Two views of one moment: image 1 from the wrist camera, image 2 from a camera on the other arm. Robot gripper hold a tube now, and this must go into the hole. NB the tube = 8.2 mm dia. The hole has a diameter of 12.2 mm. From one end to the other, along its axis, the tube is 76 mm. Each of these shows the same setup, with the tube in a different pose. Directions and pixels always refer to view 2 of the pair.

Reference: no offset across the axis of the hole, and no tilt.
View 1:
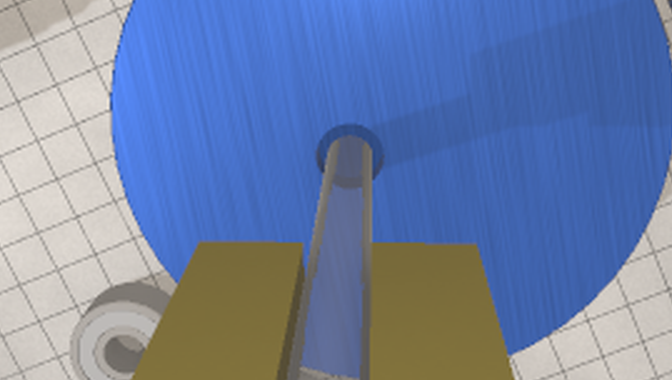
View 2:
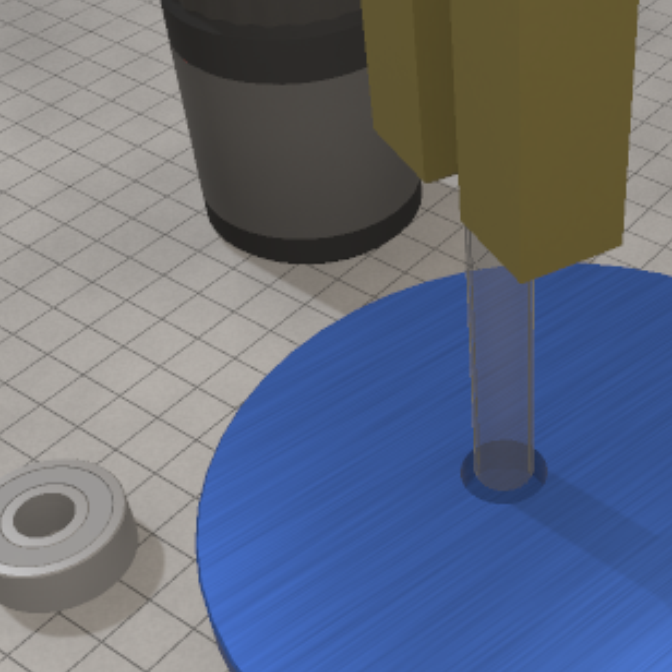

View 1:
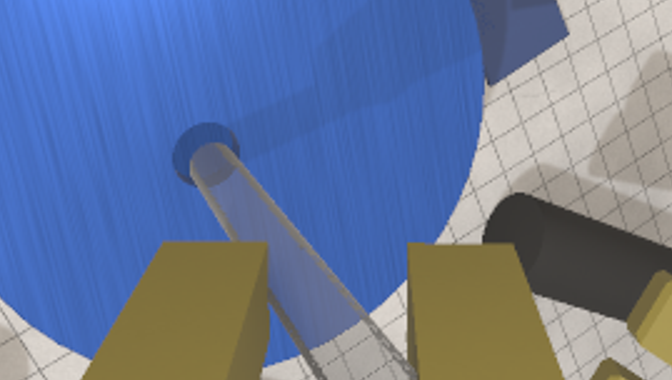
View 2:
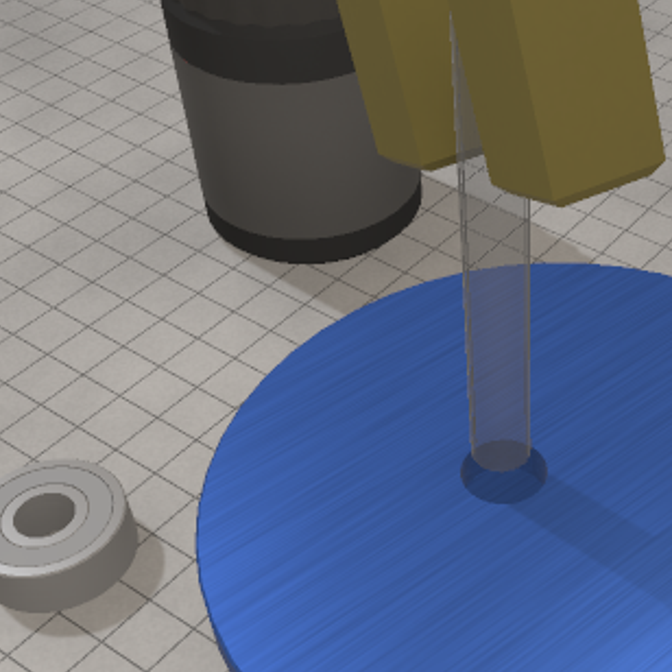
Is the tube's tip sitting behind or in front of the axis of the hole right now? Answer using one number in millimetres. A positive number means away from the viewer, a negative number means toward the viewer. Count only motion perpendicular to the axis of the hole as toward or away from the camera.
-0.2
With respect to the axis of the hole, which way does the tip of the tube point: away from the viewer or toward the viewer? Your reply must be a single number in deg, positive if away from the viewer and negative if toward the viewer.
0
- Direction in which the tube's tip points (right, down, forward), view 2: [-0.04, 0.70, 0.71]
